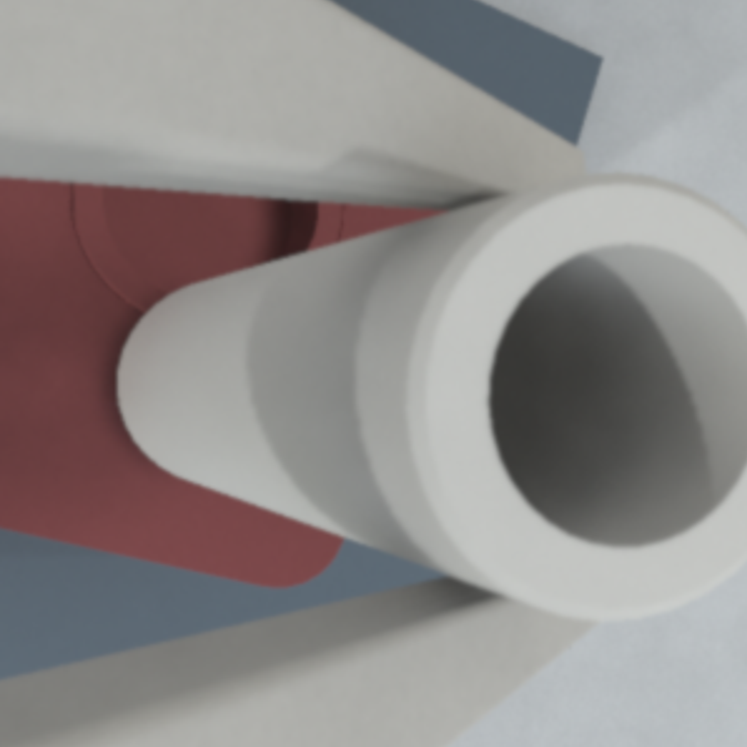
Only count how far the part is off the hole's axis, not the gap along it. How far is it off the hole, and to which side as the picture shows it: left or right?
1.6 mm to the right

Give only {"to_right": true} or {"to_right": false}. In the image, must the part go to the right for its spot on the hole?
{"to_right": false}

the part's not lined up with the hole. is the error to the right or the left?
to the right

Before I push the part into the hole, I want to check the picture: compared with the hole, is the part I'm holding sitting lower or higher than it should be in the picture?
lower

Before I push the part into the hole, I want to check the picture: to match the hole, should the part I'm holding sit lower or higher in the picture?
higher

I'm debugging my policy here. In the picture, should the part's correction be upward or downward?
Upward
